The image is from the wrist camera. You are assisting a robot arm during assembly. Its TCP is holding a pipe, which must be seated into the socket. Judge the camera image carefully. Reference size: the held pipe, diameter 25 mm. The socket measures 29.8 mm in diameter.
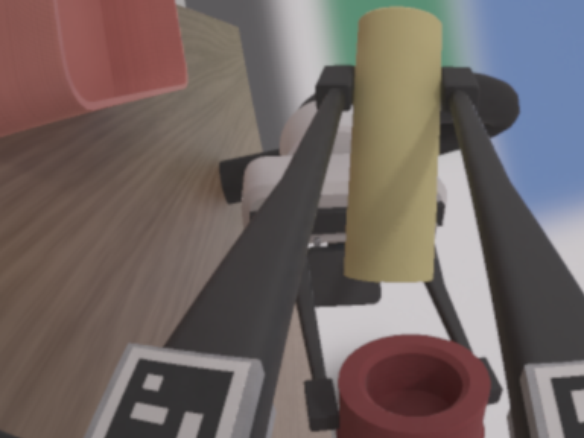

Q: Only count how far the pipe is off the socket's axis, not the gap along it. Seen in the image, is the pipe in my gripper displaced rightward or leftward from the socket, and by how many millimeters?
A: Leftward, 9 mm
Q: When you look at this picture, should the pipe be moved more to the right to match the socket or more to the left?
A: right
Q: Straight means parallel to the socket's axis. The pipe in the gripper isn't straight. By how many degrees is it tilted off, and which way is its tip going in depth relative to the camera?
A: 22°, tip toward the camera
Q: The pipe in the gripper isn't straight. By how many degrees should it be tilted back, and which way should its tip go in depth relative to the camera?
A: 22°, tip away from the camera
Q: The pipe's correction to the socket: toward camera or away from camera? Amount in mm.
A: Toward camera, 7 mm.
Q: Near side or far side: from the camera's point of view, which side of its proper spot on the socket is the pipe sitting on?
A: Far side
